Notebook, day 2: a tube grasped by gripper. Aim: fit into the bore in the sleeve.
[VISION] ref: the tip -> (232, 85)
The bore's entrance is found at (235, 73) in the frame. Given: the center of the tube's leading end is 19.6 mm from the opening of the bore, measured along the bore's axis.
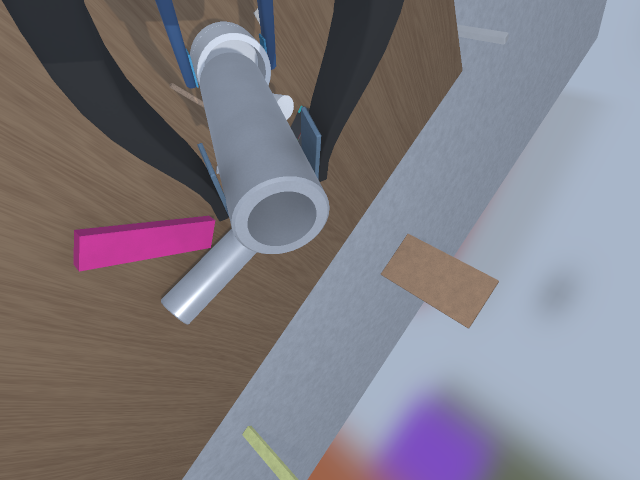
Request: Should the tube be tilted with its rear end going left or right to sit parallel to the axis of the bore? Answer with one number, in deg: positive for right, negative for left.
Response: 6

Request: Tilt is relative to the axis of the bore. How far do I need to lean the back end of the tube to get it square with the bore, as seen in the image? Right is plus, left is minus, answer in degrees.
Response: 6°

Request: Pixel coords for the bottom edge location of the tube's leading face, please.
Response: (237, 115)

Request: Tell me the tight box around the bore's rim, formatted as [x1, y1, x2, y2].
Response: [203, 39, 265, 104]

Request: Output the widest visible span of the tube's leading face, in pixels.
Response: 65 px

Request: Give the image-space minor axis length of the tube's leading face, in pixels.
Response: 62 px

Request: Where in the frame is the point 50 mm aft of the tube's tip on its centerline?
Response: (246, 122)

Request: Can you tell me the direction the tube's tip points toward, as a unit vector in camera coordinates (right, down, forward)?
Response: [-0.30, -0.67, 0.67]

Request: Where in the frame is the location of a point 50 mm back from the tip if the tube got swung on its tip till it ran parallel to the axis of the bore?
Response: (255, 120)

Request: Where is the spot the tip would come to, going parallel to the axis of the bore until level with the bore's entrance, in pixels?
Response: (225, 74)

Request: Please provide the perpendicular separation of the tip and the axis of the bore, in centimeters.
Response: 0.7 cm
